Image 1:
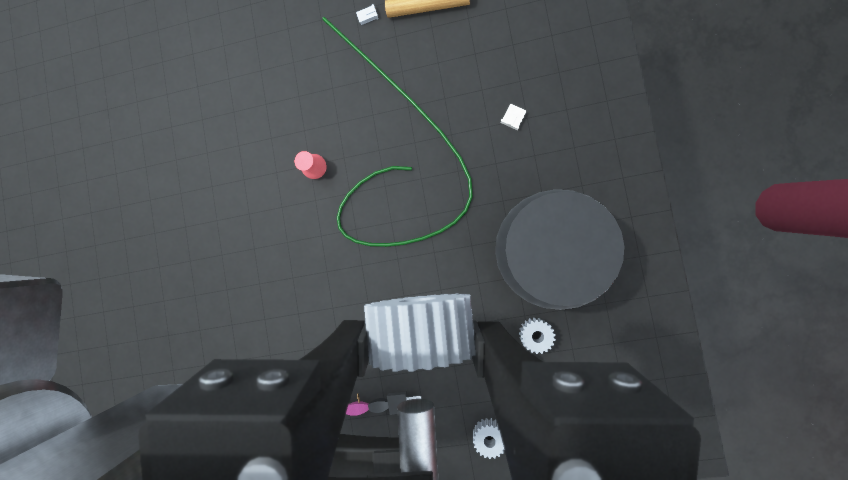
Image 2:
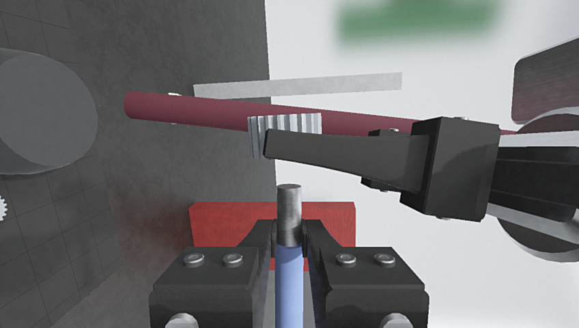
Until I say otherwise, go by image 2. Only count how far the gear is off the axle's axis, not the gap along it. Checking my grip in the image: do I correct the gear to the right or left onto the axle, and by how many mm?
Right, 1.1 mm

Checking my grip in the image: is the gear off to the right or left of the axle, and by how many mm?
Left, 1.1 mm

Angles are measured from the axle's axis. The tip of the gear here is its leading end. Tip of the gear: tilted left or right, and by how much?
Right by 3°

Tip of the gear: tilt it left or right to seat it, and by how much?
Left by 3°

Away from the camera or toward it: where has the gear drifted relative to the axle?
Away from it

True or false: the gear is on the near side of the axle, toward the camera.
False

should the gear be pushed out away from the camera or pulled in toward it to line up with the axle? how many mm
pulled in toward the camera, 2.7 mm

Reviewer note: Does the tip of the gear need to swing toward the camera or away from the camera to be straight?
The tip needs to swing 2° toward the camera.

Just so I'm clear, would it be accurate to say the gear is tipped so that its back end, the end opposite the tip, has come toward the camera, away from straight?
Yes

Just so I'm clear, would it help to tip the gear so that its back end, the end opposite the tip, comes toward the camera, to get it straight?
No
